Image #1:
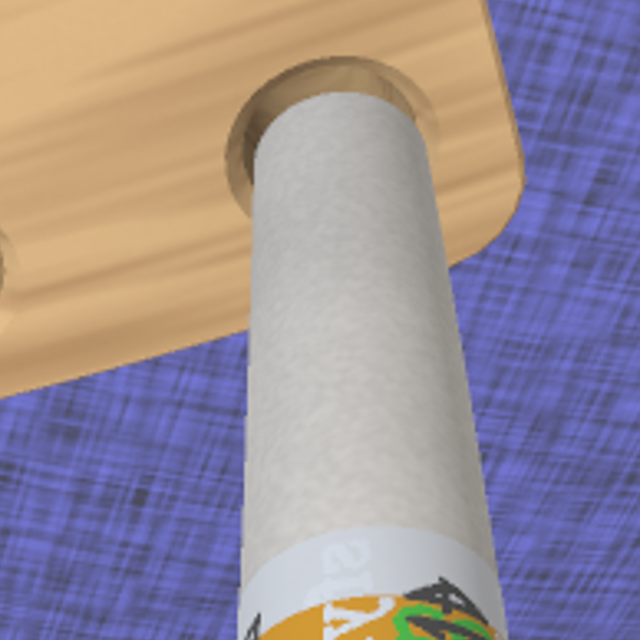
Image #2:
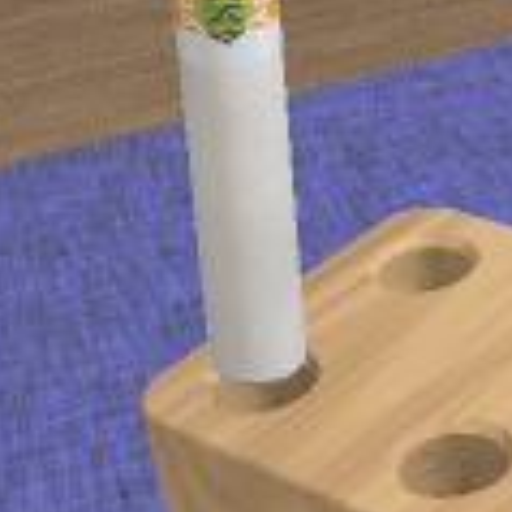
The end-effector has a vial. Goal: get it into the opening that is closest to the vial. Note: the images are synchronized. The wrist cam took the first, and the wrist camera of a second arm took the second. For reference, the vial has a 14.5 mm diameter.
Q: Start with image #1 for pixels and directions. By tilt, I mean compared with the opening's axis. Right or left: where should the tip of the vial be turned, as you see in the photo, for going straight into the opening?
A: left
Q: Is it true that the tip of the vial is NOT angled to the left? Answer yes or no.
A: yes
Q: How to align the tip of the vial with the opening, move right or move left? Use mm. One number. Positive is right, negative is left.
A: -0.3
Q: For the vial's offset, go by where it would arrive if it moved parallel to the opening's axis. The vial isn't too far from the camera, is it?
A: No, it isn't.
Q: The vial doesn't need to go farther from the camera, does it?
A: Yes, it does.
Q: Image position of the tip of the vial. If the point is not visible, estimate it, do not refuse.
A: x=340, y=162
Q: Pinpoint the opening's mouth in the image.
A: x=333, y=154
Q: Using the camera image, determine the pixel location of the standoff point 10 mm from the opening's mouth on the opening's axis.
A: x=353, y=215
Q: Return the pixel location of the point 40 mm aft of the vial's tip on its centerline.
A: x=364, y=499
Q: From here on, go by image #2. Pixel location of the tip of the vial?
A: x=259, y=364
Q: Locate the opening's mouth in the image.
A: x=260, y=378
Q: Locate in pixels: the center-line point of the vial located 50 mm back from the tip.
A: x=229, y=47
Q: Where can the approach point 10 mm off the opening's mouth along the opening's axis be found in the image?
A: x=248, y=322
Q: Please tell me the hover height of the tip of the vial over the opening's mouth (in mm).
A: 3.0 mm
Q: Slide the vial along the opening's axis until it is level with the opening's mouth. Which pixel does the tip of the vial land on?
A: x=262, y=381
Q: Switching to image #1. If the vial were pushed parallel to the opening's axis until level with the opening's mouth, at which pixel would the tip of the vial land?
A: x=335, y=145
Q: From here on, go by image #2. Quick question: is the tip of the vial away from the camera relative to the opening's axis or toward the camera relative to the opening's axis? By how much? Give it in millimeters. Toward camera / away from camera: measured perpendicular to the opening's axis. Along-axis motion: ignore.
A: toward, 0.9 mm
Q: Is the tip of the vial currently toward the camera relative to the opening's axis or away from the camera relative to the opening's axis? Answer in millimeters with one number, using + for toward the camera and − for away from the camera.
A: 0.9
